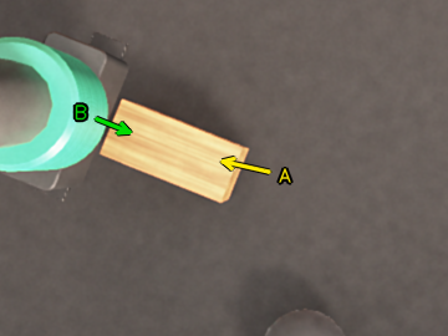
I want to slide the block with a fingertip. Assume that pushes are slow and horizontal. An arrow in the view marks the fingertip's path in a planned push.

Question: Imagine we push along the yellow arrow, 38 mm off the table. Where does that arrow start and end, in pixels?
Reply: From [268, 171] to [223, 161]

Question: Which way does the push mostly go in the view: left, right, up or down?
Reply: left

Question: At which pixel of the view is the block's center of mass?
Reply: [177, 151]

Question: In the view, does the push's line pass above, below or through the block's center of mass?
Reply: Through it

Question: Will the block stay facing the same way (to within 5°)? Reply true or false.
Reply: true
